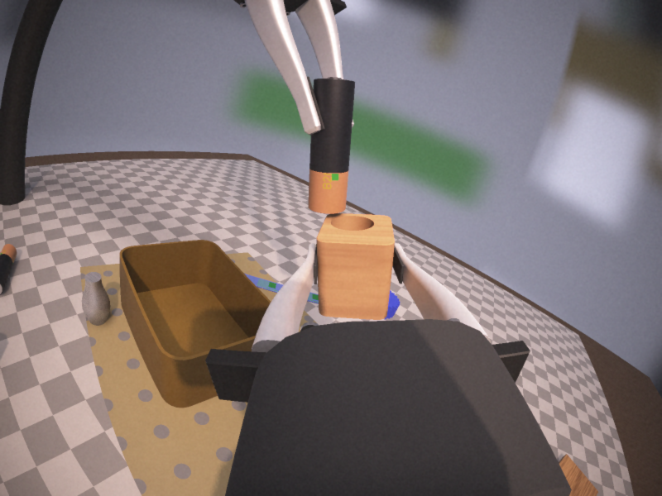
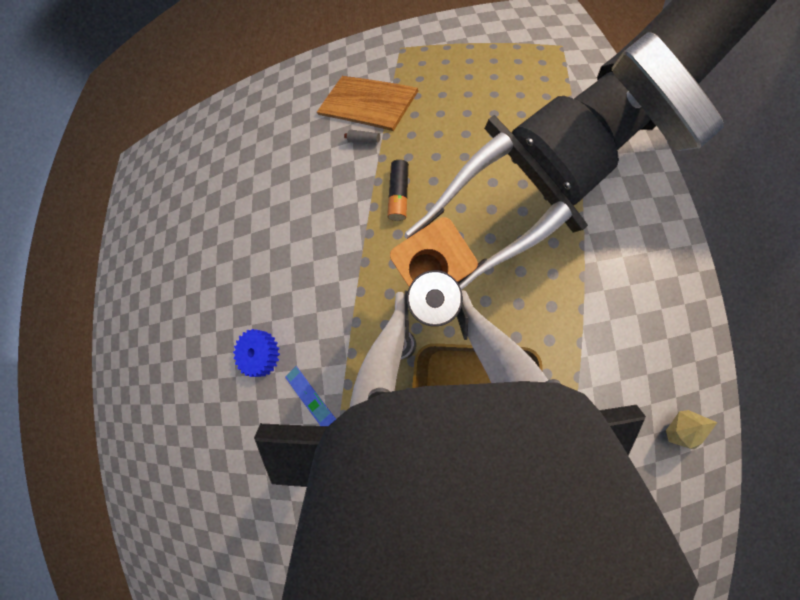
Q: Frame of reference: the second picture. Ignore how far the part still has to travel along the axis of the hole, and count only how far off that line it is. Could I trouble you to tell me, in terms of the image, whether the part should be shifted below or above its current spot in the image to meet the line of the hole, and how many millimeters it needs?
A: Above, 18.7 mm
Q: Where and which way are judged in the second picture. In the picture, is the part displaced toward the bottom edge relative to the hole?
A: Yes
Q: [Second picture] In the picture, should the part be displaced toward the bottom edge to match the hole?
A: No
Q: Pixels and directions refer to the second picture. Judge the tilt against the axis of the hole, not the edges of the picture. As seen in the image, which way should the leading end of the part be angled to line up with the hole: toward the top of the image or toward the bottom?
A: top
